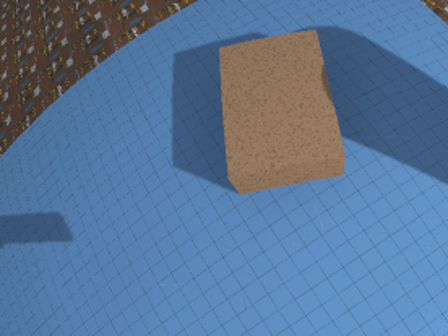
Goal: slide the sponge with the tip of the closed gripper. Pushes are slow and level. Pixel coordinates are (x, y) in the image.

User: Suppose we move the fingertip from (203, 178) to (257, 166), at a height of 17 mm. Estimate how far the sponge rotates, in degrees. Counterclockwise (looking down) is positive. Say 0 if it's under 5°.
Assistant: 16
